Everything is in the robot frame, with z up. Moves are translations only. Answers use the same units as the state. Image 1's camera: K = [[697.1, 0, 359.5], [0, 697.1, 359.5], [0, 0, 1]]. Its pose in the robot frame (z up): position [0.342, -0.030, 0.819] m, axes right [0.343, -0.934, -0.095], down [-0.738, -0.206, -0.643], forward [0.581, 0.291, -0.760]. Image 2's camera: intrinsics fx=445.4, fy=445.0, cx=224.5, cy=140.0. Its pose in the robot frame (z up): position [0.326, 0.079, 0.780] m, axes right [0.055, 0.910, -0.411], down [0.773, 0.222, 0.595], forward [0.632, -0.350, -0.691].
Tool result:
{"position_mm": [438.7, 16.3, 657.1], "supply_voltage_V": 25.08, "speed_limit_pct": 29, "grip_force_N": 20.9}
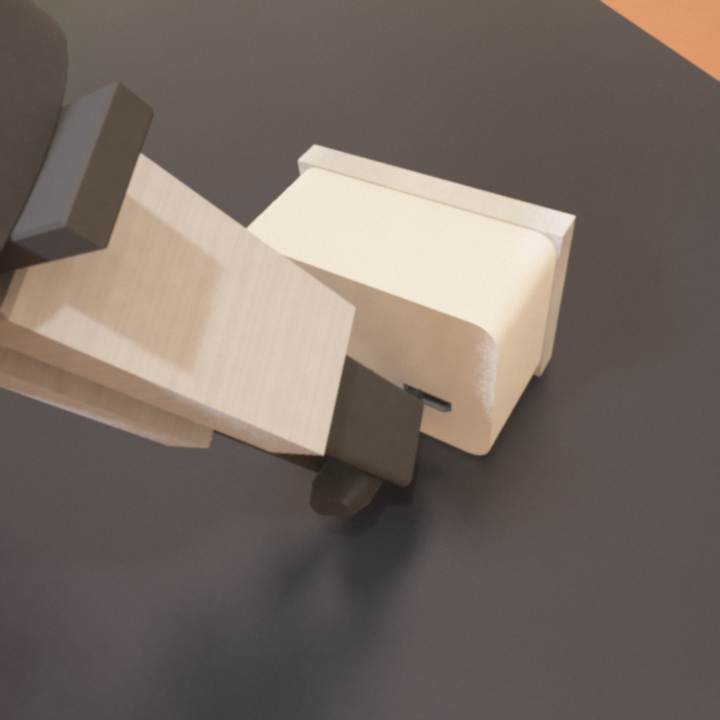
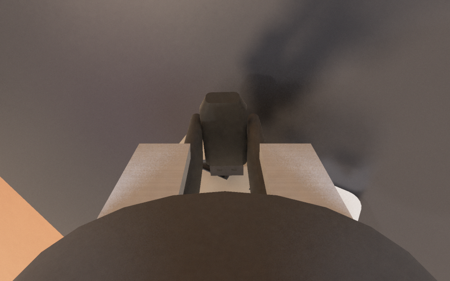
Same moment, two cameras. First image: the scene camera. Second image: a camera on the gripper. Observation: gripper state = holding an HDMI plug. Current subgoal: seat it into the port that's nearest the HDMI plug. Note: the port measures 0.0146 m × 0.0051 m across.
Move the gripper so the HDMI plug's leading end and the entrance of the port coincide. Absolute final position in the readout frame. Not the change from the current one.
[439.9, 9.3, 656.2]
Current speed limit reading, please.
29%
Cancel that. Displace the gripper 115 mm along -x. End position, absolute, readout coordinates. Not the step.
[323.7, 16.3, 657.1]
